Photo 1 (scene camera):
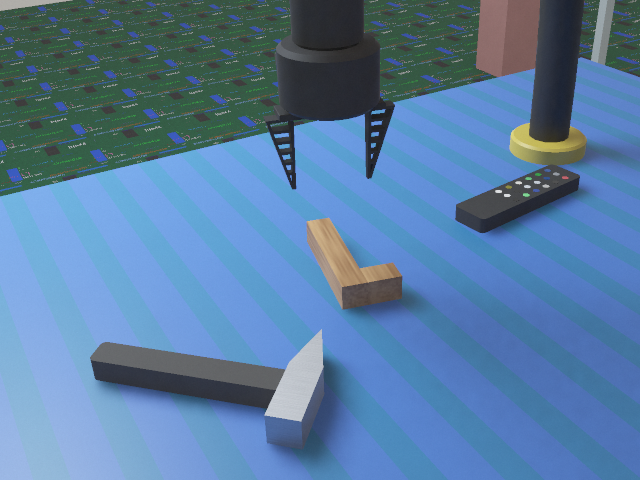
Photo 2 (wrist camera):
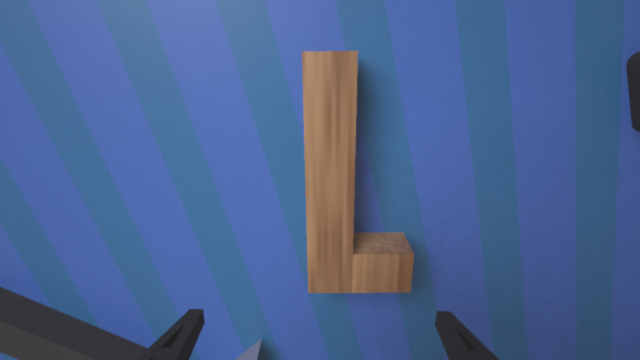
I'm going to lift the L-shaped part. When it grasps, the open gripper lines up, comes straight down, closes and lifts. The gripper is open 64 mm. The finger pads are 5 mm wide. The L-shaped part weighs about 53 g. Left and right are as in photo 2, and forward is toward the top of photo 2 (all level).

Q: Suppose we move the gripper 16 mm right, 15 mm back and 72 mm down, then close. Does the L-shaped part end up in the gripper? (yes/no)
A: no
